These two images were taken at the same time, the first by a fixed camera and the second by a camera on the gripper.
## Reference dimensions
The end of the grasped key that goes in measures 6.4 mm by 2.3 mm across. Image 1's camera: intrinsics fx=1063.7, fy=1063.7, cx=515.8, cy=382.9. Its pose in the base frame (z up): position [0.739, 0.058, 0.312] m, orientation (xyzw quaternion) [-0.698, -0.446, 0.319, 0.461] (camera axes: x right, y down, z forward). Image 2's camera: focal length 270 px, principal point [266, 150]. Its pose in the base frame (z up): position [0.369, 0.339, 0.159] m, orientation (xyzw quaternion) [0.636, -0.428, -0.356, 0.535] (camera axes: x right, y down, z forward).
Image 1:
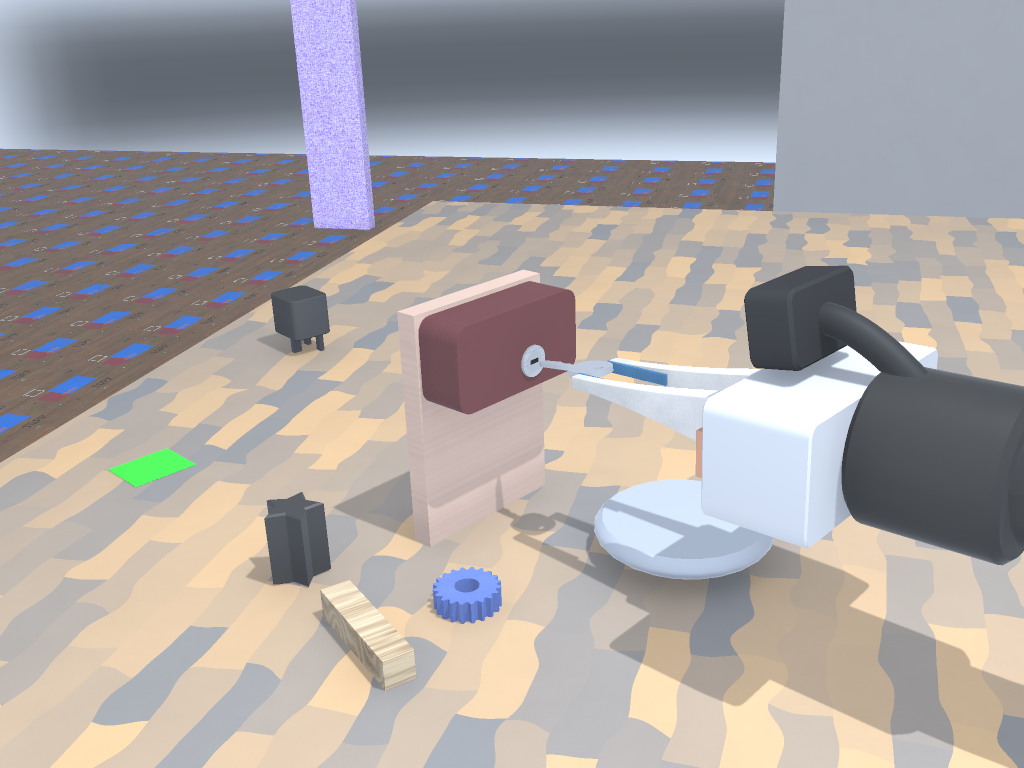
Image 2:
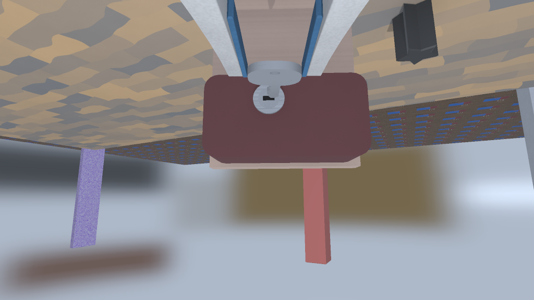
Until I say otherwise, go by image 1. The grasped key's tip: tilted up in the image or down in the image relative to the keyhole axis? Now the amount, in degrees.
Down, 6 deg

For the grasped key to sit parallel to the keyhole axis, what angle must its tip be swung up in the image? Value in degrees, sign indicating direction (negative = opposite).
6

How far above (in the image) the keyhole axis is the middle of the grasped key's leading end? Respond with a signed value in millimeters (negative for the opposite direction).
0.1

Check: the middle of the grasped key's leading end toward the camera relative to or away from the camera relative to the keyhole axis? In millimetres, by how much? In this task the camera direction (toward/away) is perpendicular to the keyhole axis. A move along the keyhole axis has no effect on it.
Toward, 2.4 mm

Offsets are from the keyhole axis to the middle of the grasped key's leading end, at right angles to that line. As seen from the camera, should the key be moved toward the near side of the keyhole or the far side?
far

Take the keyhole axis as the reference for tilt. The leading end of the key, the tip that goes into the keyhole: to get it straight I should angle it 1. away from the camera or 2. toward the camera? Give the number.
2

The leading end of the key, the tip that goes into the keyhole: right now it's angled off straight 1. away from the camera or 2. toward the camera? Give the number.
1

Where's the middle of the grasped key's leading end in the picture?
[540, 362]

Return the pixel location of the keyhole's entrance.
[534, 361]

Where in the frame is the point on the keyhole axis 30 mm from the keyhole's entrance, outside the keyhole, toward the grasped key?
[576, 373]

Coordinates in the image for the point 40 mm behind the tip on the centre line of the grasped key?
[595, 370]

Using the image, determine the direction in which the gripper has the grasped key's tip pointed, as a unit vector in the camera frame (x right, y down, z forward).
[-0.70, -0.11, 0.70]

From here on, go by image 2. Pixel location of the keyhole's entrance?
[268, 98]

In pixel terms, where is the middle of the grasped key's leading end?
[272, 95]

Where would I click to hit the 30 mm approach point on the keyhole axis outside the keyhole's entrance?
[267, 74]

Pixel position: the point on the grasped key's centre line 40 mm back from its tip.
[274, 71]

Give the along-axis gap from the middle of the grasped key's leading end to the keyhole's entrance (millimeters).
6.6 mm

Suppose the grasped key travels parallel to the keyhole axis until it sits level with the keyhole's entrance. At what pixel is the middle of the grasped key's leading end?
[272, 100]

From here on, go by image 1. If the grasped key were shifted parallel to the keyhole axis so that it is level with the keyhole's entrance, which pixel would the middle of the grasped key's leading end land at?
[531, 360]

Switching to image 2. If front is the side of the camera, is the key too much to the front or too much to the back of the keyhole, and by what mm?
Too much to the front, 1.3 mm.

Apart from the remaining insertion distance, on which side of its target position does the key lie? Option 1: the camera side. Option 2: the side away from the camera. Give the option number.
1
